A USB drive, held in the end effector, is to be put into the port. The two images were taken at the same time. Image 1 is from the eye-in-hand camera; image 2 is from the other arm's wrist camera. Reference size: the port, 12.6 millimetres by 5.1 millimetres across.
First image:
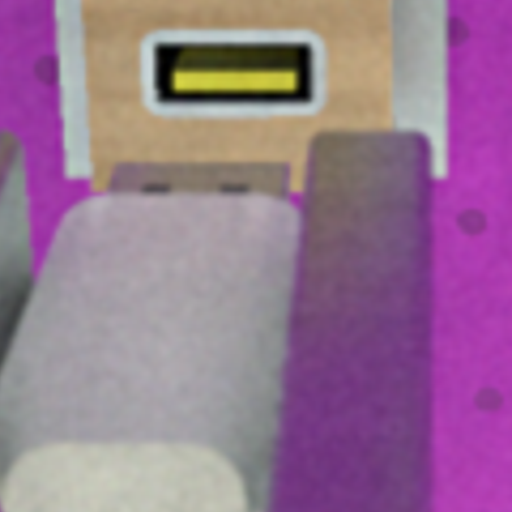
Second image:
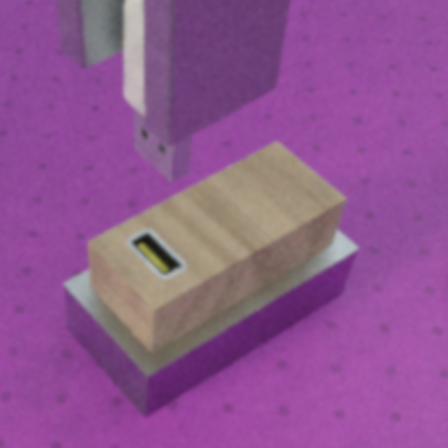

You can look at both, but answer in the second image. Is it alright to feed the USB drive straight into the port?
Yes. It's lined up and straight, so slide it straight in.
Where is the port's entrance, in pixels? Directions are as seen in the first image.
(233, 73)
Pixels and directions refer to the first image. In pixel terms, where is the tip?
(203, 190)
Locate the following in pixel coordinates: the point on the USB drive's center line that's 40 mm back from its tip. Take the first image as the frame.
(135, 463)
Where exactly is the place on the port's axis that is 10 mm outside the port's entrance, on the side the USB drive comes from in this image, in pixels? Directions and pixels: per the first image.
(222, 115)
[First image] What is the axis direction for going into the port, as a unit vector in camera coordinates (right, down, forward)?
[0.03, -0.39, 0.92]
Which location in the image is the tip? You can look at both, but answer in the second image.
(161, 160)
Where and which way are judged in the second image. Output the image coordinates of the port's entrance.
(156, 253)
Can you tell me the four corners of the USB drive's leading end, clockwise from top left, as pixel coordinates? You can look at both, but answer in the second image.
(133, 148), (151, 139), (189, 173), (171, 183)
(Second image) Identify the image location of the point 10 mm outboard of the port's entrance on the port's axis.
(158, 219)
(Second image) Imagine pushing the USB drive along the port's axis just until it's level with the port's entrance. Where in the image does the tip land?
(155, 253)
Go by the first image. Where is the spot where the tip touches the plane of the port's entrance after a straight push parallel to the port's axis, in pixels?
(233, 74)
